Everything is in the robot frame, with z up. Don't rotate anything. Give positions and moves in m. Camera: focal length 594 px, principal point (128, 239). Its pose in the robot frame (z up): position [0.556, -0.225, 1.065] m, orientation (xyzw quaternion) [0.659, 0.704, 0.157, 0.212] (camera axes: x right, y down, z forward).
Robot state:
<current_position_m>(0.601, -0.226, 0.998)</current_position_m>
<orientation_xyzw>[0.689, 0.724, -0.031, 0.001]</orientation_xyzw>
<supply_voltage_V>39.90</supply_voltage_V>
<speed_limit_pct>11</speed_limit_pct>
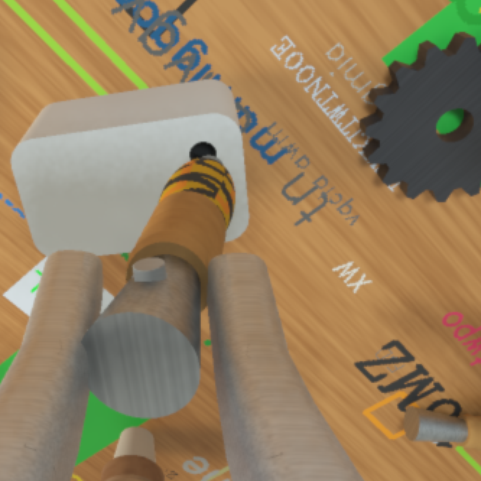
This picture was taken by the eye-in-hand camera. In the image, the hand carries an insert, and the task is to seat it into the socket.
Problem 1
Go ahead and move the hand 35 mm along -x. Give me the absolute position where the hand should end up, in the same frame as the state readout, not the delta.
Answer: (0.566, -0.226, 0.998)
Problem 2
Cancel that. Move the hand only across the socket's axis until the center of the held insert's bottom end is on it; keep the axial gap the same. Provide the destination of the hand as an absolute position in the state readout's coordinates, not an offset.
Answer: (0.608, -0.226, 0.998)
